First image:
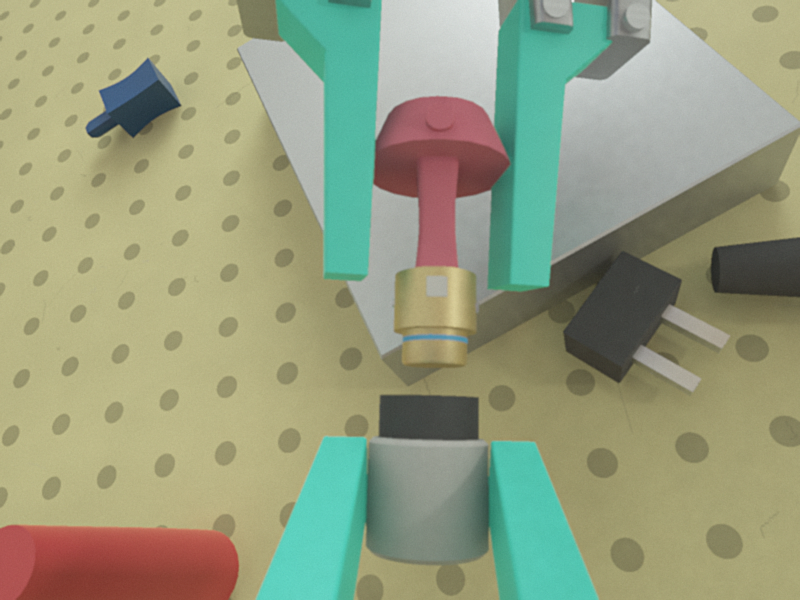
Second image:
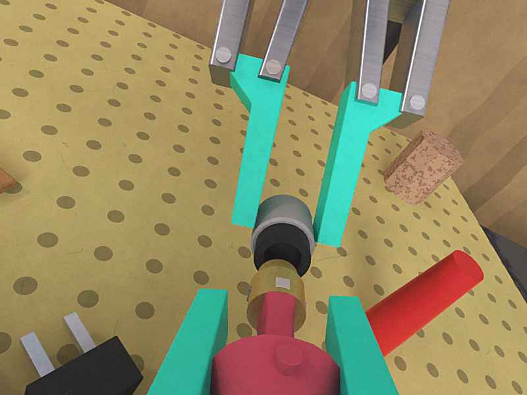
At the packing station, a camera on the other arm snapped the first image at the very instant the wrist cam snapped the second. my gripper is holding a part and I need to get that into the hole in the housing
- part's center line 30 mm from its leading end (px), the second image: (274, 365)
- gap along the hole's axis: 5.2 mm
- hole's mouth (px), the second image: (282, 259)
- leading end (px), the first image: (434, 365)

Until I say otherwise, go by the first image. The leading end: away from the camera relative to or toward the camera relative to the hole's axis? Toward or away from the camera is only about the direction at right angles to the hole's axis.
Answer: away

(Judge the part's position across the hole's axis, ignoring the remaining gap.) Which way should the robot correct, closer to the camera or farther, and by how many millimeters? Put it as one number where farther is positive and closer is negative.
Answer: -1.7 mm

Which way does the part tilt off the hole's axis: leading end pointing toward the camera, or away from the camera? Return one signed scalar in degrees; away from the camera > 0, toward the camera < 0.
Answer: -1

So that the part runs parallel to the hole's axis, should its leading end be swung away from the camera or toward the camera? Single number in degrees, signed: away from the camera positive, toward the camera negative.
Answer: 1
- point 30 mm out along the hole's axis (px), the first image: (431, 222)
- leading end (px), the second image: (277, 274)
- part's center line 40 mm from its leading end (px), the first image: (437, 146)
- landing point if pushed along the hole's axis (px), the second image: (277, 263)
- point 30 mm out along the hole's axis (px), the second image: (280, 339)
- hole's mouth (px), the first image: (429, 396)

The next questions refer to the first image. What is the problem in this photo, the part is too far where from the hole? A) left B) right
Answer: B
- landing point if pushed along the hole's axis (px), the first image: (434, 396)
